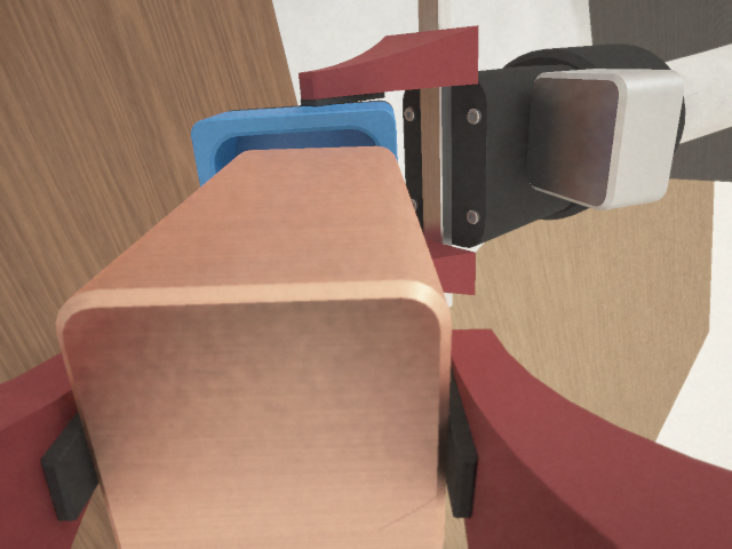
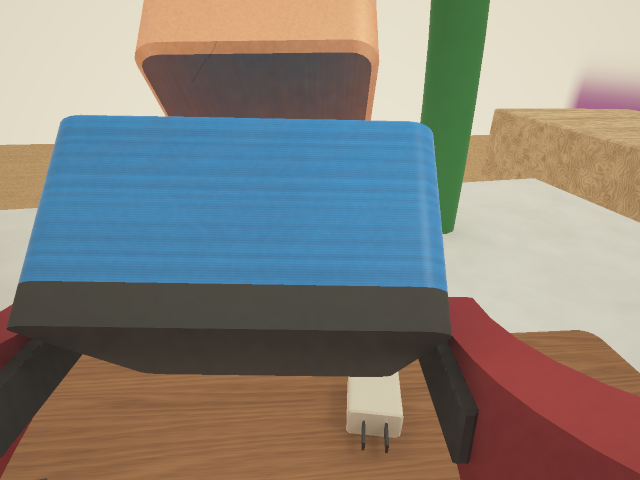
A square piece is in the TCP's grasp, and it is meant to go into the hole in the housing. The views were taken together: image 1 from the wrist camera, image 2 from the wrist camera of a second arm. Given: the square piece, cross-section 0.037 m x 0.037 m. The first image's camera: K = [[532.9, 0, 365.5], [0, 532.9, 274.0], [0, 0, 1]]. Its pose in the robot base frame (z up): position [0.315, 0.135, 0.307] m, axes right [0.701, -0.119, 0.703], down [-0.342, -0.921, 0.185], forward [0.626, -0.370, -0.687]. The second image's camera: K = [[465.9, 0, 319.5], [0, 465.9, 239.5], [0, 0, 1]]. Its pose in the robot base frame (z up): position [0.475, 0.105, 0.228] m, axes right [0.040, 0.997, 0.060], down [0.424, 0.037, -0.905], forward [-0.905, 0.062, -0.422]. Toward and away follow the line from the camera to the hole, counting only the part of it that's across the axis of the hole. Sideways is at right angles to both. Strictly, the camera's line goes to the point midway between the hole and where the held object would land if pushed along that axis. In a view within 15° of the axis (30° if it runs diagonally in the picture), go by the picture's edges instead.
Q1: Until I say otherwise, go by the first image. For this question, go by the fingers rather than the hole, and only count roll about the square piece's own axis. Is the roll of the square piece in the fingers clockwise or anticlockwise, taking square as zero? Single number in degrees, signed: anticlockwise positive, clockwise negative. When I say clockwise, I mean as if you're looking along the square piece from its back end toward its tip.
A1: 2
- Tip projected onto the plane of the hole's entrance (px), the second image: (264, 186)
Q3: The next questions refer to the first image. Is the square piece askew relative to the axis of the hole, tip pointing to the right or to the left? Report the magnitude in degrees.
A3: Left, 2°
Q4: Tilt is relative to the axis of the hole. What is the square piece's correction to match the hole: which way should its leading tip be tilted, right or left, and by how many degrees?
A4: Right, 2 degrees
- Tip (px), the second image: (268, 122)
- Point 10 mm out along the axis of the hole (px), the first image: (296, 227)
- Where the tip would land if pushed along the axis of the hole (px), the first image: (325, 212)
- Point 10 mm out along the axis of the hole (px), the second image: (266, 155)
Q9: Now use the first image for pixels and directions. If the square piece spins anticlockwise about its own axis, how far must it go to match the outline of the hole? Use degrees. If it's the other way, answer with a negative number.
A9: 2
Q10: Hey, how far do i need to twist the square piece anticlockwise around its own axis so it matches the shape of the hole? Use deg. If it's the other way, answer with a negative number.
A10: 2
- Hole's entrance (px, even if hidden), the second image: (263, 202)
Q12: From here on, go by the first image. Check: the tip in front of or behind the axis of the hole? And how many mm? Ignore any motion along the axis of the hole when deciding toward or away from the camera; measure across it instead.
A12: In front, 3.5 mm
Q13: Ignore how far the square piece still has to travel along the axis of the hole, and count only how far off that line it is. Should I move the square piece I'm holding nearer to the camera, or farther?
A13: I should move it farther.
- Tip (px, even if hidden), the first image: (319, 226)
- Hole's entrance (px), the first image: (302, 215)
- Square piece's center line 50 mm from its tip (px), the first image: (296, 328)
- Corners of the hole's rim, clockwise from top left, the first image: (208, 138), (378, 127), (386, 286), (235, 293)
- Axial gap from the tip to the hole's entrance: 13.1 mm
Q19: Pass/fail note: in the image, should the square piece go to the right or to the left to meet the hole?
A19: To the left
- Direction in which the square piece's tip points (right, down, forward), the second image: [0.00, 0.94, -0.33]
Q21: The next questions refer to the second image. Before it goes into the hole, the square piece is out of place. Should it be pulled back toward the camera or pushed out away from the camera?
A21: Pushed out
